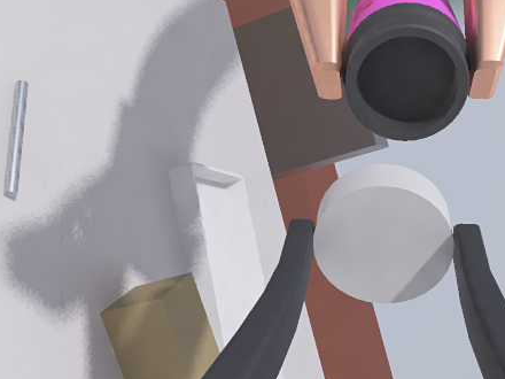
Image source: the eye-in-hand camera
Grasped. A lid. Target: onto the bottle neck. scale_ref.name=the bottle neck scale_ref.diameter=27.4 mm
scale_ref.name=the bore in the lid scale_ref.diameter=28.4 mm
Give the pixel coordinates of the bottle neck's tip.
(406, 85)

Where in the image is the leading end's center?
(382, 221)

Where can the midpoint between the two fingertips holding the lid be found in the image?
(382, 235)

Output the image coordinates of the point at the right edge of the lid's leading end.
(449, 221)

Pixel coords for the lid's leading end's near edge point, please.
(380, 163)

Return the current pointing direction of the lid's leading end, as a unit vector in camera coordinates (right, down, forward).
[0.14, -0.43, 0.89]

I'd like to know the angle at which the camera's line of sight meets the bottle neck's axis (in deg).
19 deg

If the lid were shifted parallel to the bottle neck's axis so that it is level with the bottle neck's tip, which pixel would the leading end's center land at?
(382, 214)

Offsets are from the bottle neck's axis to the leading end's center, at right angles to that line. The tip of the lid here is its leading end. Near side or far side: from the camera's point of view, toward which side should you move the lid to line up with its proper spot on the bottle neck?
Near side

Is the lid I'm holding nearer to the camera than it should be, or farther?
It's farther than it should be.
